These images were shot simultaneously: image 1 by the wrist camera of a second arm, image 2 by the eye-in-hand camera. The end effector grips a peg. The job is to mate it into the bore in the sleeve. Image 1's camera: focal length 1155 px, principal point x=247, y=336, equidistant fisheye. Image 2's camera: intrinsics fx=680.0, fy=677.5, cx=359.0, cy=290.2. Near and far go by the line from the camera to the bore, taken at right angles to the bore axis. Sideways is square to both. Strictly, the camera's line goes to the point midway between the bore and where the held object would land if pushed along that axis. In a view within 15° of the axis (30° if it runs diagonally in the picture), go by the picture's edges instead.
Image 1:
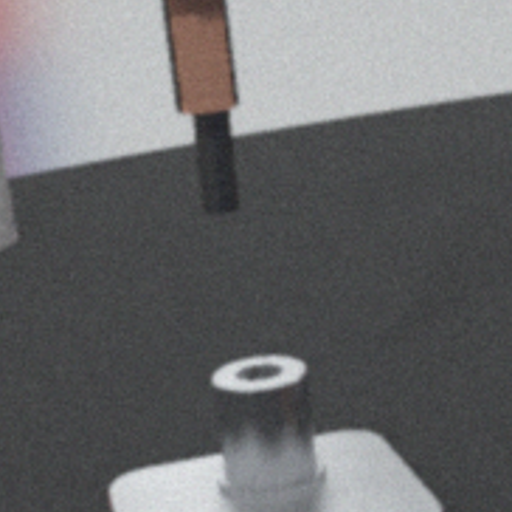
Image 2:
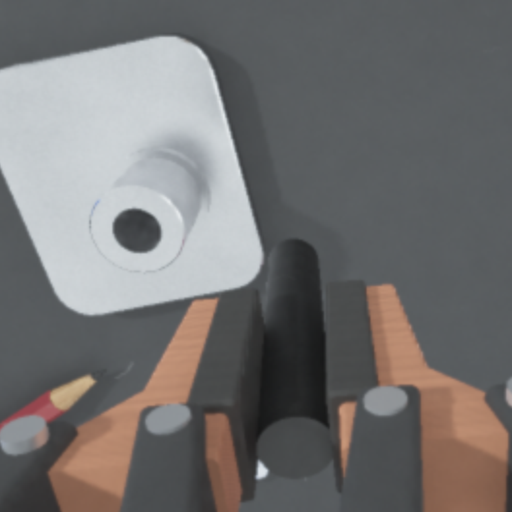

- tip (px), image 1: x=221, y=210
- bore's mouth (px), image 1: x=259, y=372
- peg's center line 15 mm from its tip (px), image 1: x=215, y=151
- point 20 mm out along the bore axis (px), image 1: x=248, y=287
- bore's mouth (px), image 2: x=137, y=231
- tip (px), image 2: x=293, y=261
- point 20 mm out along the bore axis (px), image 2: x=113, y=266
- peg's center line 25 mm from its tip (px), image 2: x=294, y=327
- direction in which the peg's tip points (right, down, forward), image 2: [-0.09, -0.46, 0.88]
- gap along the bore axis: 30.6 mm
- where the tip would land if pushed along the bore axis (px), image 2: x=298, y=208
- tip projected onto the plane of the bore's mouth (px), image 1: x=236, y=327
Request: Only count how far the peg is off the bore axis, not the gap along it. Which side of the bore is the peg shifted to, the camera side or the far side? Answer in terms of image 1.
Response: The far side, 37.5 mm.
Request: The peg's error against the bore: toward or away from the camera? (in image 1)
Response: Away
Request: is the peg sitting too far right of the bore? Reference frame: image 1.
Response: no
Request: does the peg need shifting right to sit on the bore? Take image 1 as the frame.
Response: yes
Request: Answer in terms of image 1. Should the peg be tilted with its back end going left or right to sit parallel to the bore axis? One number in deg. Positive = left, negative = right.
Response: +1
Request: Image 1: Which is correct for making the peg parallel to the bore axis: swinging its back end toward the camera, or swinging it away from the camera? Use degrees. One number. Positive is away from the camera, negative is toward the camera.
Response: -2
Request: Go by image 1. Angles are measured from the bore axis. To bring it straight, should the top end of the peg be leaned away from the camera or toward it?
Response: Lean it 2 degrees toward the camera.
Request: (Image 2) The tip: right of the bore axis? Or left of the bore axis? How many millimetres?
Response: right, 31.9 mm
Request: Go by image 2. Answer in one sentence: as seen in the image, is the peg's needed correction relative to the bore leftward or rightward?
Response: Its needed correction is leftward.
